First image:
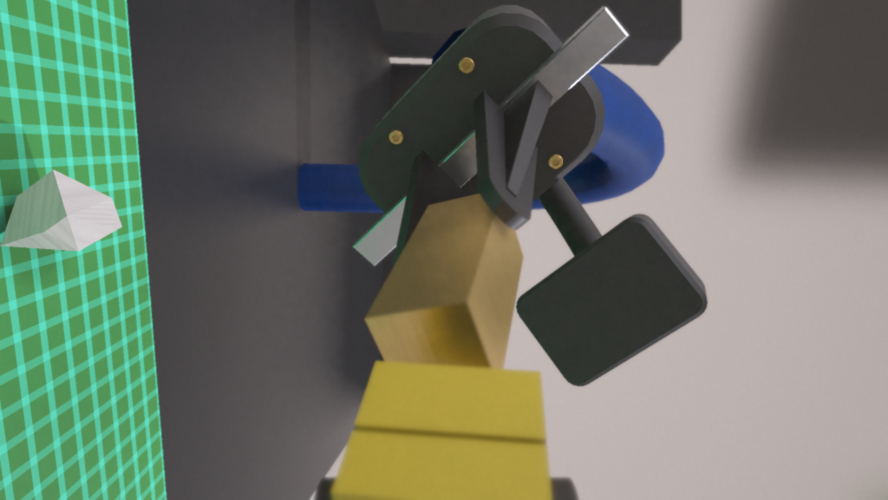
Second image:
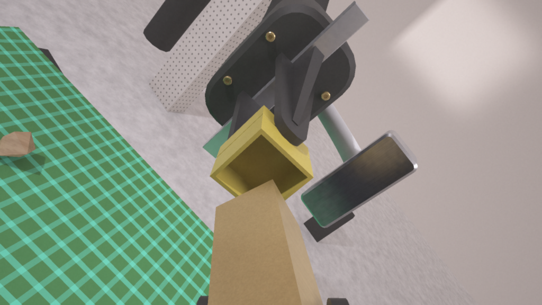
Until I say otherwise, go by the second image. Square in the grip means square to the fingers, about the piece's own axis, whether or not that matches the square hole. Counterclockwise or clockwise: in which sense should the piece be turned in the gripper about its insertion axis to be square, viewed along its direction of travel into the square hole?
Clockwise

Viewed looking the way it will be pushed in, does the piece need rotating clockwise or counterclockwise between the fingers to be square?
clockwise

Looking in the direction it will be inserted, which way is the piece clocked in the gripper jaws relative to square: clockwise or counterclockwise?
Counterclockwise

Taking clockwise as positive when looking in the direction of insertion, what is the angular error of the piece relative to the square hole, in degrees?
18°

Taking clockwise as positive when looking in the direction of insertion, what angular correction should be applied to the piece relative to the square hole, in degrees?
-18°

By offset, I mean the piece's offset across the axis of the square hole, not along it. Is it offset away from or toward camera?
Away

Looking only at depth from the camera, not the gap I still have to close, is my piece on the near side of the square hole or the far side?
It's on the far side.

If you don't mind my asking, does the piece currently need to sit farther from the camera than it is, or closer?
closer

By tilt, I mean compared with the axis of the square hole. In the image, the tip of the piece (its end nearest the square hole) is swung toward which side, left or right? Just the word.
left

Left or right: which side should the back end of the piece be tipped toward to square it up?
Left

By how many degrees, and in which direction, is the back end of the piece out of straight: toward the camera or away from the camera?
3°, toward the camera
